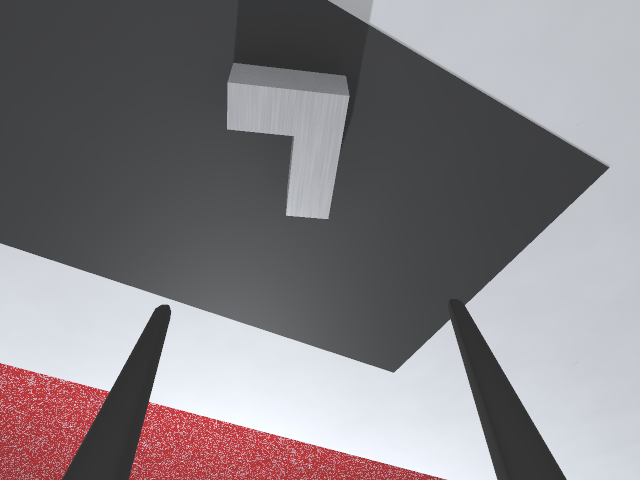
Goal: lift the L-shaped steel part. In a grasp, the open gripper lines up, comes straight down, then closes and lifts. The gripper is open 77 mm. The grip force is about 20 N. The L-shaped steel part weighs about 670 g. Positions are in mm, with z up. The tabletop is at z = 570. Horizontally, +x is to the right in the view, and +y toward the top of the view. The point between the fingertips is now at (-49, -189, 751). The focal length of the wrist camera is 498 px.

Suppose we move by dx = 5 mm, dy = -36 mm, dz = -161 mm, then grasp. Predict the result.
It's held firmly, and lifts cleanly.
